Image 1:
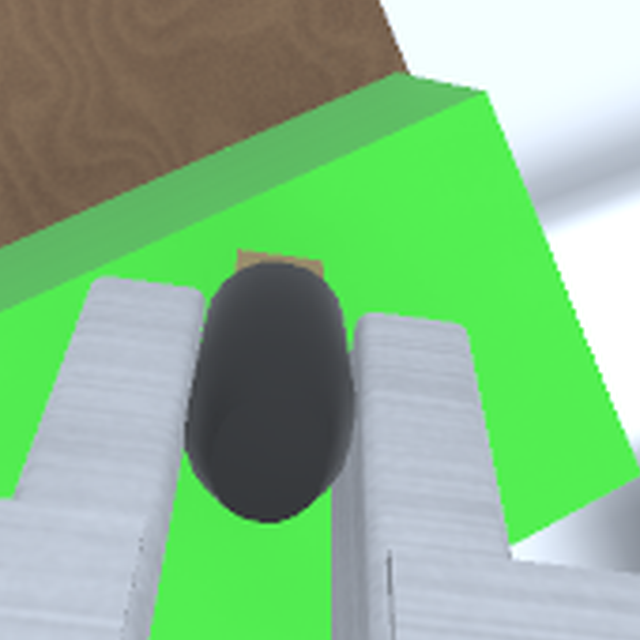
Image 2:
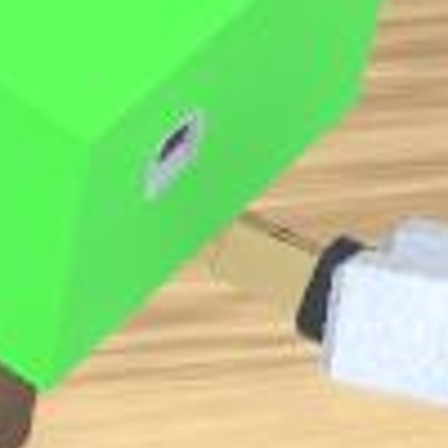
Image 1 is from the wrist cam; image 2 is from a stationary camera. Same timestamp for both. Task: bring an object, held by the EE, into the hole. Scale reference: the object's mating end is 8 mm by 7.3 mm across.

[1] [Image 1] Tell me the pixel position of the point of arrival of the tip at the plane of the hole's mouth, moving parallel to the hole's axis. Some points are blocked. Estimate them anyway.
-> (267, 280)
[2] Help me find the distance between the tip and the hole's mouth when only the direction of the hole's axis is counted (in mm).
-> 5.1 mm
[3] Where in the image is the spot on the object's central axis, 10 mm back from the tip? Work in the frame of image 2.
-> (303, 276)
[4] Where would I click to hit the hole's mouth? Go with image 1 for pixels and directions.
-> (415, 413)
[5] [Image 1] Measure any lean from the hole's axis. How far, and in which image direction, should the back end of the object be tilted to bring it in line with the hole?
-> 8° to the right
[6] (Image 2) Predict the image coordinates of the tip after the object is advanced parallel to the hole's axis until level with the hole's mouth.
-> (195, 219)
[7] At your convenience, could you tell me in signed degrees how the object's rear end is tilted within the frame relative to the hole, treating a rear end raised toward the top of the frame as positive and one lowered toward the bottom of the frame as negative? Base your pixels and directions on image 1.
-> -4°
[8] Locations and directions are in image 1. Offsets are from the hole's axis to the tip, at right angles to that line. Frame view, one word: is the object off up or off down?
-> up
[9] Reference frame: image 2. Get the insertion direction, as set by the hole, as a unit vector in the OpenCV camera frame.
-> [-0.77, -0.51, 0.38]
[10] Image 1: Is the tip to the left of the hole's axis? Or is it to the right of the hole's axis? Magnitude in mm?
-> left, 15.0 mm
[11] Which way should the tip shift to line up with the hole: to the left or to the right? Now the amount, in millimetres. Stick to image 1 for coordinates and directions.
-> right, 15.0 mm
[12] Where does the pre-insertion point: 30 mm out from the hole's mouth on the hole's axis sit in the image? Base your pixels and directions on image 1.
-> (512, 544)
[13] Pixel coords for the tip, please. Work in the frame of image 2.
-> (229, 241)
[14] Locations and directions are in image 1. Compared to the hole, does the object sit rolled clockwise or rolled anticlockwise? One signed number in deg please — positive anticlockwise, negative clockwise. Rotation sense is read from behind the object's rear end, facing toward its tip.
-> -31
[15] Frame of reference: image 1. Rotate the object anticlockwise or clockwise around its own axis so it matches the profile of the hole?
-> anticlockwise
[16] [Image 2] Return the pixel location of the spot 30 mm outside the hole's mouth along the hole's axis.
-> (387, 286)
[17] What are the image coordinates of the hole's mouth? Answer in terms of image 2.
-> (175, 151)
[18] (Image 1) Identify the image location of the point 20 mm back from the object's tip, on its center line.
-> (271, 372)
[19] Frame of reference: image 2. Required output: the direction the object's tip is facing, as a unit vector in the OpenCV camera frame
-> [-0.86, -0.41, 0.30]
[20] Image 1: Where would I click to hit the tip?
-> (274, 291)
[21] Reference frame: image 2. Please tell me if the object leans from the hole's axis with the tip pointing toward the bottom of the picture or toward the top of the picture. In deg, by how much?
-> down, 8 deg
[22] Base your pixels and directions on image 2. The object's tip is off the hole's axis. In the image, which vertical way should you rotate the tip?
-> Up
